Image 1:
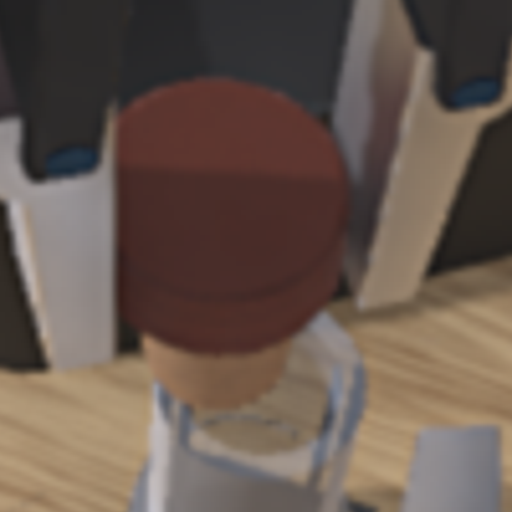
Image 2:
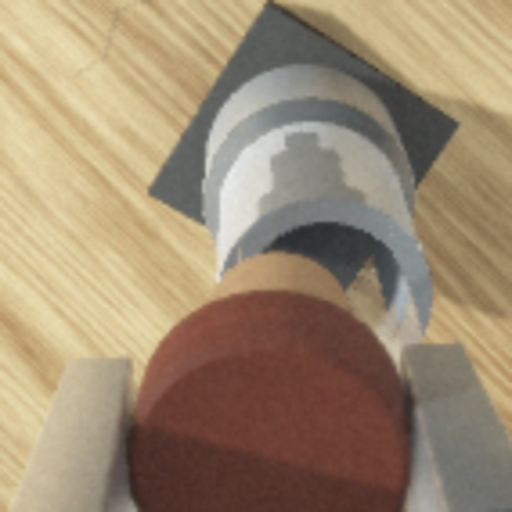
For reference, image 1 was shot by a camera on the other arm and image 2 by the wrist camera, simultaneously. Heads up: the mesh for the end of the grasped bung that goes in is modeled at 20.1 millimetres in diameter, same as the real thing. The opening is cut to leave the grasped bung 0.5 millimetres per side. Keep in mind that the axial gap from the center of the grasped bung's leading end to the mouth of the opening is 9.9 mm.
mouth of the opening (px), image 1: [262, 382]
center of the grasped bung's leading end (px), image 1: [217, 347]
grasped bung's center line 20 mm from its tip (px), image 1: [218, 269]
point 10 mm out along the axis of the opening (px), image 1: [268, 346]
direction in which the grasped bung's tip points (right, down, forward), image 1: [-0.17, 0.40, 0.90]
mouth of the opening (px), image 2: [324, 300]
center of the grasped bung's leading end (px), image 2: [278, 320]
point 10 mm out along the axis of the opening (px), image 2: [329, 329]
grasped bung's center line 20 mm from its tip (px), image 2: [273, 391]
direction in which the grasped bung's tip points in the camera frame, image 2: [0.01, -0.42, 0.91]
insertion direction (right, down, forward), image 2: [-0.04, -0.41, 0.91]
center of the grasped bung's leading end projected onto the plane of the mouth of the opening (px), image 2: [276, 292]
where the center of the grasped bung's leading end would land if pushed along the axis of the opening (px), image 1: [213, 383]
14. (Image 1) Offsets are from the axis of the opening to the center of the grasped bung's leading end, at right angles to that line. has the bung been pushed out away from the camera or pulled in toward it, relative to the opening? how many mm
pulled in toward the camera, 1.1 mm
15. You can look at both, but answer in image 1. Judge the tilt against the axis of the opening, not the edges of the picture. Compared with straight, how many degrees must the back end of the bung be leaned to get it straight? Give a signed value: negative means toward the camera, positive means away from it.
+2°
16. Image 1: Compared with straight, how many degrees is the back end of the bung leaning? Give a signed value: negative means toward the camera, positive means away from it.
-2°
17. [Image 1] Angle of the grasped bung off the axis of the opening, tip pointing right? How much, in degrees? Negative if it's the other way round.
2
